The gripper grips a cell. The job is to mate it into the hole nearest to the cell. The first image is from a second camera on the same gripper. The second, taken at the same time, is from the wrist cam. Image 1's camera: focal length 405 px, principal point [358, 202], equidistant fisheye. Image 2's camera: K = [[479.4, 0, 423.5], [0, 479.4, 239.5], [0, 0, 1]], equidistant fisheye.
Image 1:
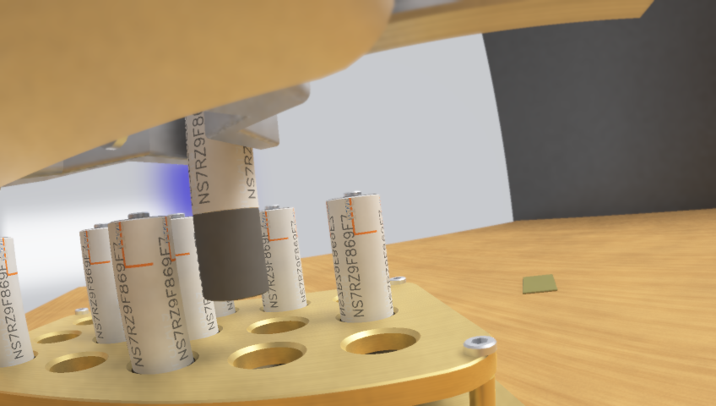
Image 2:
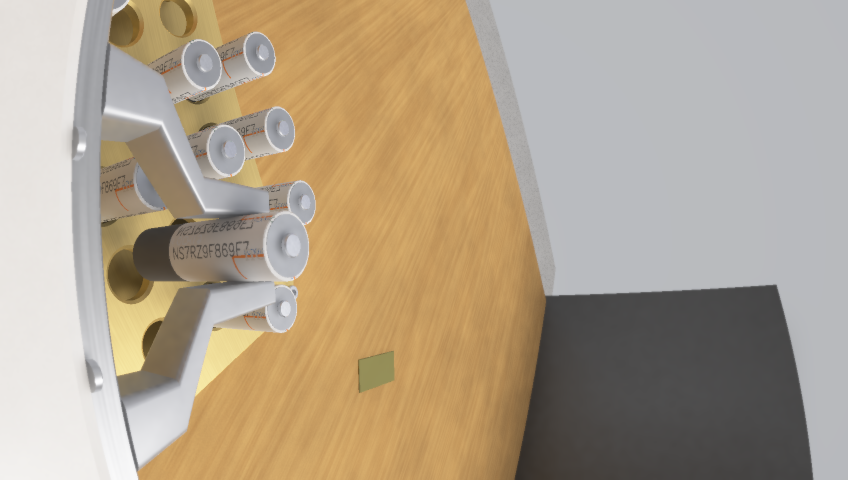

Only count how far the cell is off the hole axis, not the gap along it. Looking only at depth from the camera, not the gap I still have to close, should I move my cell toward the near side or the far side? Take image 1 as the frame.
Toward the near side.
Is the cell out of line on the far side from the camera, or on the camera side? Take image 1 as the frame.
On the far side from the camera, 3.1 mm.
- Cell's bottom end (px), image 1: [236, 294]
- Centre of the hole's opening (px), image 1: [267, 354]
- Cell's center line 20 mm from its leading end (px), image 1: [224, 201]
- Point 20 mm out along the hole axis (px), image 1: [252, 261]
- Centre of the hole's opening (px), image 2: [131, 274]
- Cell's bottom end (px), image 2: [153, 254]
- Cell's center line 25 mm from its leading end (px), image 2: [210, 250]
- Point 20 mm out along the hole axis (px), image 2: [168, 274]
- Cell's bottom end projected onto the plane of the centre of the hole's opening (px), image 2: [130, 256]
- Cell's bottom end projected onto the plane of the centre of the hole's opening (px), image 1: [246, 352]
